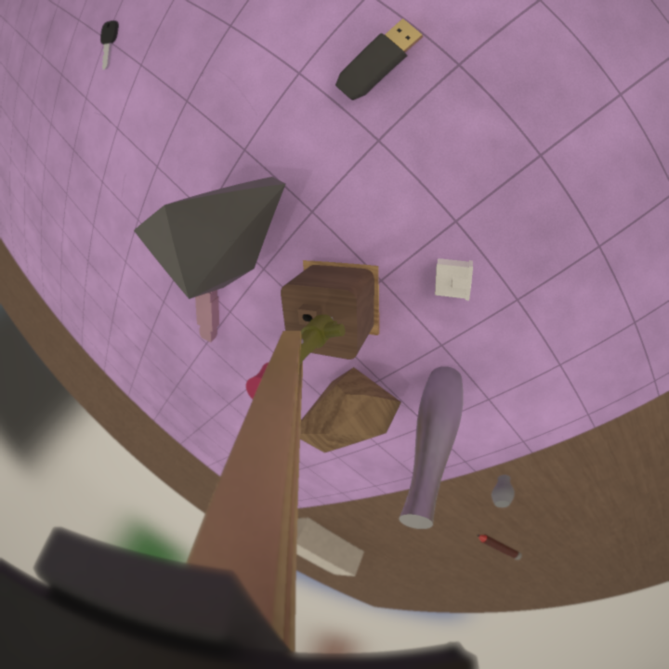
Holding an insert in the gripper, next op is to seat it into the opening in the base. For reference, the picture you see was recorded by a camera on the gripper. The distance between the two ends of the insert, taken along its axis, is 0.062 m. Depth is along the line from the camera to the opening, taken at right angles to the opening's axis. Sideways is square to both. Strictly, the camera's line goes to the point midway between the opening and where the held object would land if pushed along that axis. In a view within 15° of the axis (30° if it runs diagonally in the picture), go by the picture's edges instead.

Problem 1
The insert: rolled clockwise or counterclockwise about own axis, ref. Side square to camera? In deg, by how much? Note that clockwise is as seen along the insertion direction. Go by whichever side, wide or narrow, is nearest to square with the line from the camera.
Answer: Can't tell exactly from this view: probably between 56° clockwise and 26° clockwise. A closer look or another angle would help.

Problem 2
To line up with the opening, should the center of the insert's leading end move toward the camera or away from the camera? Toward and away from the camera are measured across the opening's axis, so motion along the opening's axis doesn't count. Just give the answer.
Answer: Away

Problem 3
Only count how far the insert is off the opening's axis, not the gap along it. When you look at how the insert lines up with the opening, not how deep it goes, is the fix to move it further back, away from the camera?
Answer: Yes

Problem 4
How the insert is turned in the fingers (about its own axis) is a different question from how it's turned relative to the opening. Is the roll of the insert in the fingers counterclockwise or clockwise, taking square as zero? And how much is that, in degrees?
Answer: Unclear from this view: somewhere between 6° counterclockwise and 36° counterclockwise. I'd look again from closer, or from another side.

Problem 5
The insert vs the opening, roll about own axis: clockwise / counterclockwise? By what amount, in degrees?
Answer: Unclear from this view: somewhere between 7° counterclockwise and 37° counterclockwise. I'd look again from closer, or from another side.

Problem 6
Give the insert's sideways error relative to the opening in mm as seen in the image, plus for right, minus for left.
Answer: +9 mm
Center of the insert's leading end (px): [329, 319]
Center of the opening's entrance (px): [307, 317]
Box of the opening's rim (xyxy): [302, 314, 312, 321]
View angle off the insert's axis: 34°
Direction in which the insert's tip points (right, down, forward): [0.37, -0.44, 0.82]

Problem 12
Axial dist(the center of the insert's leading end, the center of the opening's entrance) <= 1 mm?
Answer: Yes
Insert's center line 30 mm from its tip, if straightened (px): [302, 351]
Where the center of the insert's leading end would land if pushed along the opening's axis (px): [329, 319]
